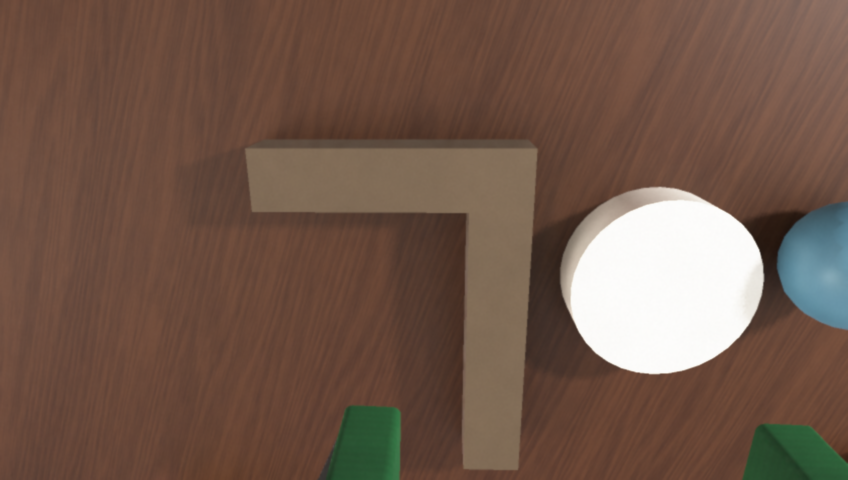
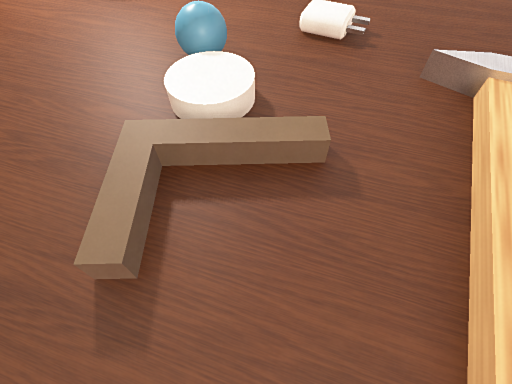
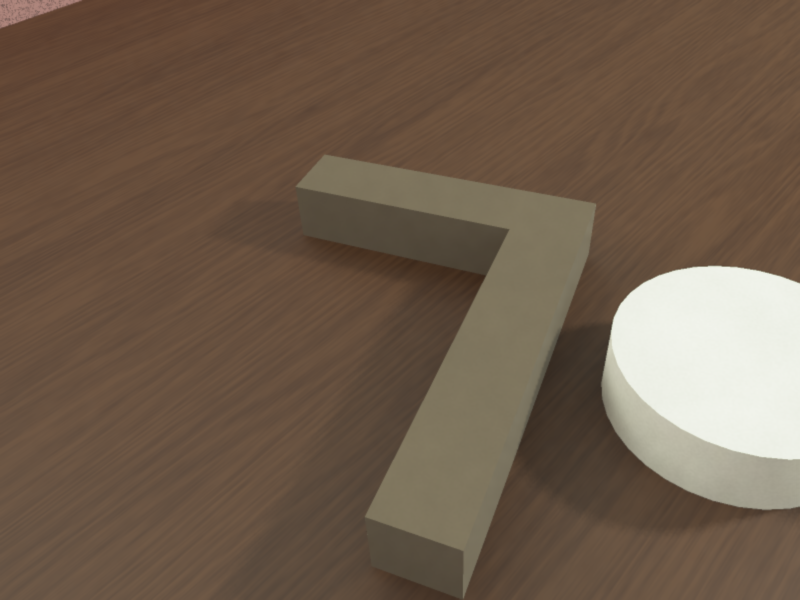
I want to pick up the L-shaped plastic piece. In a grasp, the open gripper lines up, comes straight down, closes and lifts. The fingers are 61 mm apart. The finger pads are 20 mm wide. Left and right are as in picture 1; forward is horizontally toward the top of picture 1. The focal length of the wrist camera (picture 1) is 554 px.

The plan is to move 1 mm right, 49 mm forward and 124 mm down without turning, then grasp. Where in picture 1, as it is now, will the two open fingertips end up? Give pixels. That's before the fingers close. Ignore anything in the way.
[426, 112] and [594, 117]

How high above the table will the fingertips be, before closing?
6 mm

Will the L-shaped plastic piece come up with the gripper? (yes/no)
no

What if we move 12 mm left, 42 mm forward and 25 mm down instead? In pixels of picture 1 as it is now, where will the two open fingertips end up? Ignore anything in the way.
[346, 199] and [654, 210]

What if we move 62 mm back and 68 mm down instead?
[418, 470] and [601, 478]

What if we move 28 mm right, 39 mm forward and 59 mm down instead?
[524, 180] and [763, 189]

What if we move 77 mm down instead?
[418, 288] and [614, 296]

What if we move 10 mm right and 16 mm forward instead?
[457, 383] and [819, 399]

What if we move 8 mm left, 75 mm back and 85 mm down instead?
[399, 467] and [565, 474]

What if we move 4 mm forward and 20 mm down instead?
[406, 381] and [697, 393]
